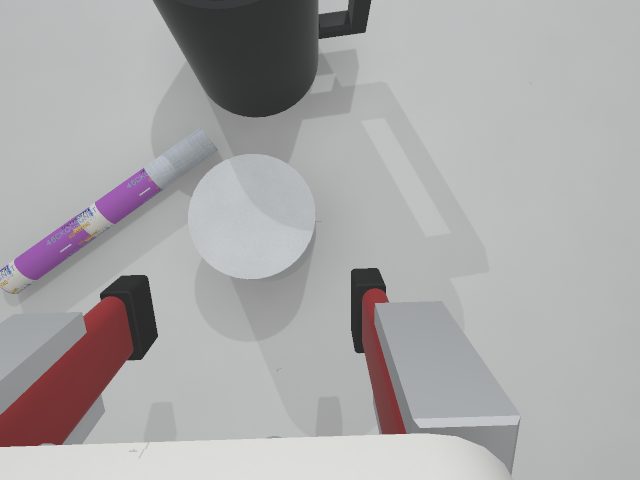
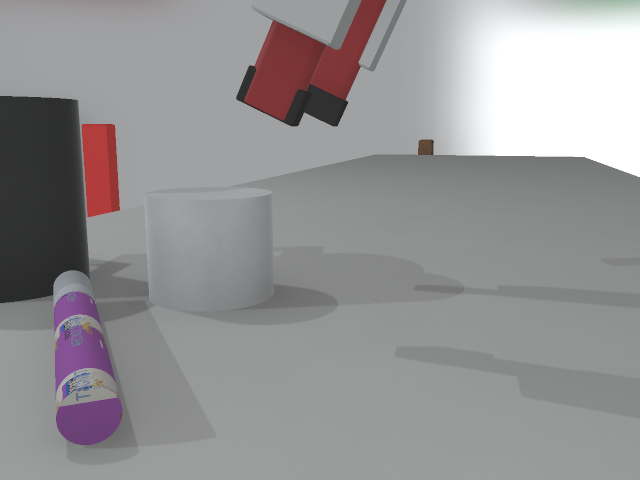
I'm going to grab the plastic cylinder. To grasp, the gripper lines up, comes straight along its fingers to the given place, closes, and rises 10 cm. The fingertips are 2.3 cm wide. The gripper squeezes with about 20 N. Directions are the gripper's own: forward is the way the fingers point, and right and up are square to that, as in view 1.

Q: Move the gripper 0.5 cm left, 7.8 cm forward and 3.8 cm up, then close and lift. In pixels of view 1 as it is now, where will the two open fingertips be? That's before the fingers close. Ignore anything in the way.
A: (191, 172) and (327, 169)

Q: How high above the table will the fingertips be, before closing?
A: 3.2 cm

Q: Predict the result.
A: It's held firmly, and lifts cleanly.

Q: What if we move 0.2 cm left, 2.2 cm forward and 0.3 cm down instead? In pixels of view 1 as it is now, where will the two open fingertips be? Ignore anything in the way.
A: (170, 288) and (341, 283)

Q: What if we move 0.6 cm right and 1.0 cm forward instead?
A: (179, 295) and (364, 289)
